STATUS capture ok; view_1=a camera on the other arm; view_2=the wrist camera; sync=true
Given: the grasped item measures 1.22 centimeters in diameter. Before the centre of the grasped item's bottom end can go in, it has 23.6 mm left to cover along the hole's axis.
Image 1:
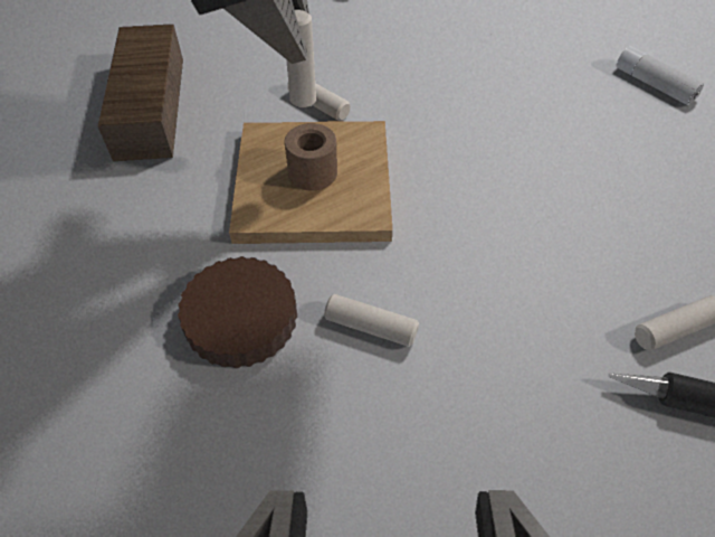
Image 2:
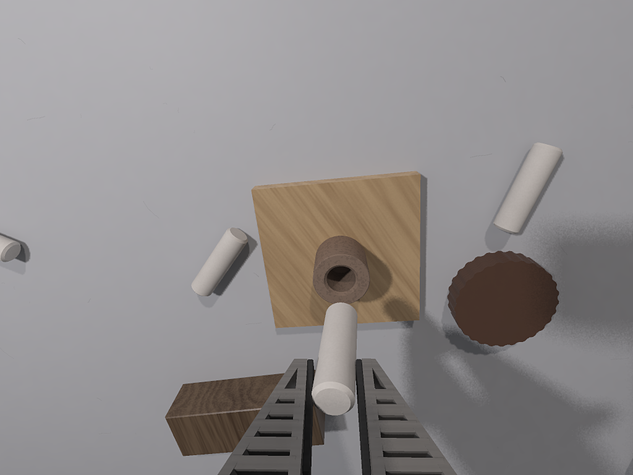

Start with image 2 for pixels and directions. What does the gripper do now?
Swing the grasped item's rear end 4.4° right, pivoting on its tip. Move the grasped item 2 mm towards the camera. Then push it straight in.
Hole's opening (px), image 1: [310, 140]
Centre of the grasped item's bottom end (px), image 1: [303, 101]
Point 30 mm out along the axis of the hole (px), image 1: [306, 90]
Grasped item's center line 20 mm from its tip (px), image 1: [300, 62]
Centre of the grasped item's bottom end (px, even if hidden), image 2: [341, 314]
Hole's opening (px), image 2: [341, 280]
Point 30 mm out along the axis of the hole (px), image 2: [342, 320]
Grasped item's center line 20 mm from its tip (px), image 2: [338, 349]
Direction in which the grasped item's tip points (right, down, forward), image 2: [0.13, -0.37, 0.92]
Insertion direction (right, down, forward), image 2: [0.05, -0.36, 0.93]
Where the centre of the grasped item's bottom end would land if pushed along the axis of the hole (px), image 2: [340, 284]
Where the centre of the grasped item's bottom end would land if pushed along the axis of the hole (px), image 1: [306, 139]
